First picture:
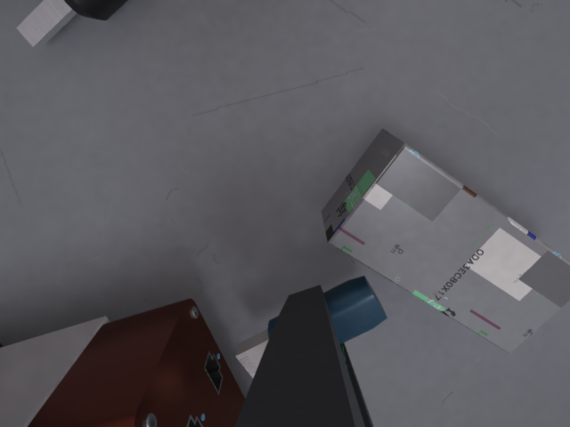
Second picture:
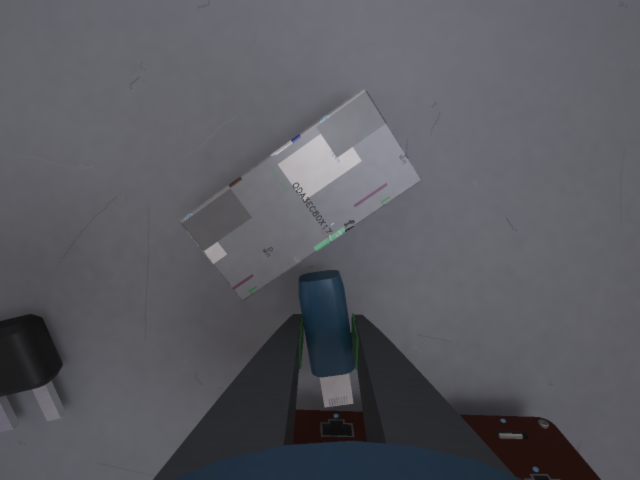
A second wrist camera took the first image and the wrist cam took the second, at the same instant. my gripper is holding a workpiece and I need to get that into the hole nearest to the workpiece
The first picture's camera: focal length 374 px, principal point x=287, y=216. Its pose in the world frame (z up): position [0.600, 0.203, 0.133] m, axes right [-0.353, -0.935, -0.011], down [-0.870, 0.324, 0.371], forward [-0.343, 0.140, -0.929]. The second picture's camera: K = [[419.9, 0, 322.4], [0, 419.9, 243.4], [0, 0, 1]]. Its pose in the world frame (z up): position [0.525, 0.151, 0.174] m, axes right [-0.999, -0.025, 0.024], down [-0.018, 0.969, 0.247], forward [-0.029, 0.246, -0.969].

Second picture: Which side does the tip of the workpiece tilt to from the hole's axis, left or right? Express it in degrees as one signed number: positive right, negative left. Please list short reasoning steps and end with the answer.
Tip at x=338, y=401
50 mm back along its center line: x=320, y=284
If it were straight, that would be at x=346, y=284
The difference has a component of 26.4 px left
At about 2.65 px/mm, that's 26.4 / 2.65 = 10.0 mm
Its rear end leans asin(10.0 / 50) = 12° that way, so its tip points right
Final answer: +12
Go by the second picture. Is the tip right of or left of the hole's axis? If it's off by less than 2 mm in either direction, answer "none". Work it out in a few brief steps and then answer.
Tip at x=338, y=401, hole at x=337, y=429
Gap along the axis ≈ 12.0 mm
Pushed straight in, it lands at x=336, y=426
Its miss has a component of 0.3 px left
Scale that way ≈ 2.44 px/mm
Offset = 0.3 / 2.44 = 0.1 mm
Final answer: none
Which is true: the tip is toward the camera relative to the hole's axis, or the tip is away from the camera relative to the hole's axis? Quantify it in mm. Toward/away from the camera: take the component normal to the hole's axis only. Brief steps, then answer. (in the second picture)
The second picture: tip at x=338, y=401, hole at x=337, y=429
The first picture: tip at x=244, y=361, hole at x=213, y=372
Let g be the gap along the axis, d the offset away from the second picture's camera, and s the offset to the right in the second picture
s ≈ -0.1 mm
In the second picture it looks 10.6 mm out along the axis: 0.79 g + 0.61 d = 10.6
In the first picture it looks -1.1 mm across the axis (down is positive): -0.56 d + 0.83 s = -1.1
Solving: g = 12.0 mm, d = 1.8 mm
Final answer: away, 1.8 mm
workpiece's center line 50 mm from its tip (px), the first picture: x=366, y=301
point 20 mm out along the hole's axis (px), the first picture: x=264, y=359
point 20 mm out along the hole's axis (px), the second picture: x=340, y=386
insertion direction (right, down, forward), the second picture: [-0.05, 0.97, 0.25]
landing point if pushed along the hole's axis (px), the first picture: x=214, y=369
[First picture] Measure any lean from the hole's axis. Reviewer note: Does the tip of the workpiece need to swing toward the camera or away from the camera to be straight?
The tip needs to swing 6° toward the camera.
